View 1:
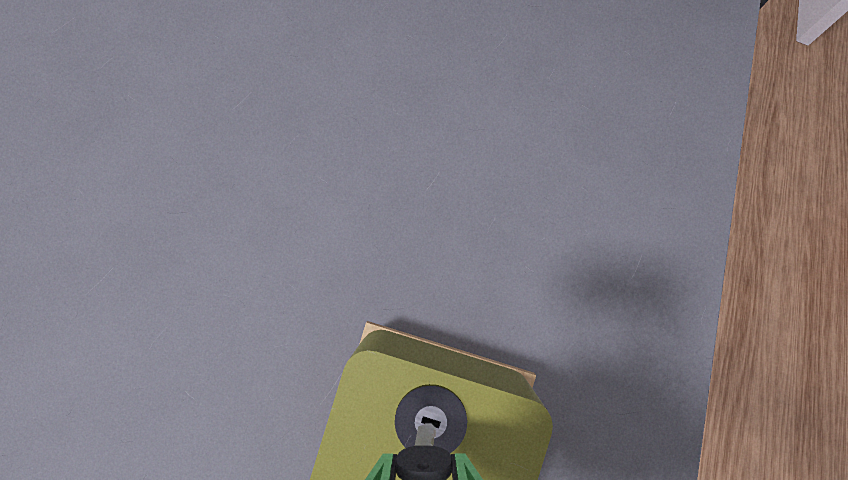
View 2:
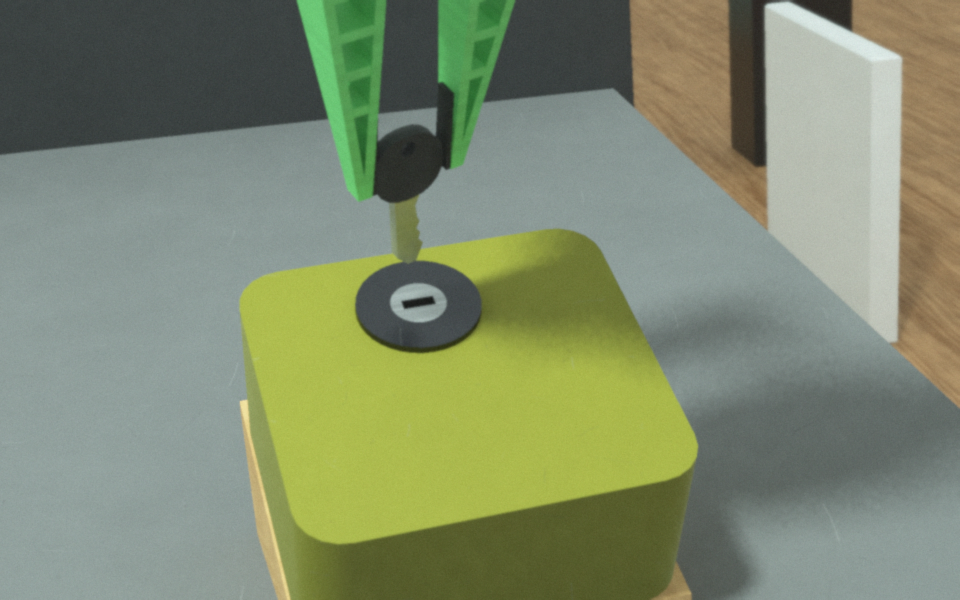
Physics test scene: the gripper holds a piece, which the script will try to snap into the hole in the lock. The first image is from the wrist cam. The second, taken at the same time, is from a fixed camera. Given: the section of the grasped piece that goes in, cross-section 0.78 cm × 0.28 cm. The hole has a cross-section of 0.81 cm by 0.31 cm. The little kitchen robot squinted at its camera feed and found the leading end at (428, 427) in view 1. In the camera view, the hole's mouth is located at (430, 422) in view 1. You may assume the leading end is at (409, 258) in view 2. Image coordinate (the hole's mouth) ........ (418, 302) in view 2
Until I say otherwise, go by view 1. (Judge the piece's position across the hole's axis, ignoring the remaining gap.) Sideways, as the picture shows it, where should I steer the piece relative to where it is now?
Further right
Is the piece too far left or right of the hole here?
left
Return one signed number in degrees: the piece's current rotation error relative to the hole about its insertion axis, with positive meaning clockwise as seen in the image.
-17
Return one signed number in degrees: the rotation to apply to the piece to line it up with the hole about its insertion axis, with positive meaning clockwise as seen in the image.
17
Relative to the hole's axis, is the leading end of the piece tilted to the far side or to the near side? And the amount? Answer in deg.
Far side, 1°
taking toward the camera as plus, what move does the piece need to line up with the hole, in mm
-3.2 mm
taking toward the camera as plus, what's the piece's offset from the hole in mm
+3.2 mm
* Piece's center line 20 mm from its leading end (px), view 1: (425, 450)
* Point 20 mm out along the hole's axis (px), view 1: (430, 444)
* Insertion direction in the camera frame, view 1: [0.02, 0.01, 1.00]
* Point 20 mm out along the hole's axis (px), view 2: (419, 241)
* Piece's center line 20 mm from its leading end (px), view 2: (406, 194)
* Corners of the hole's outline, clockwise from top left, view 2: (400, 301), (432, 295), (436, 304), (404, 309)
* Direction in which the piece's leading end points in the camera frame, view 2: [0.00, 0.72, 0.69]
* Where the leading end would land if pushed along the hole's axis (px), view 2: (408, 296)
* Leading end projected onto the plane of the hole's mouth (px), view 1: (428, 414)
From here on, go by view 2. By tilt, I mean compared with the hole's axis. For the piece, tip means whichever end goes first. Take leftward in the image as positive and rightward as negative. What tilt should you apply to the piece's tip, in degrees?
3°
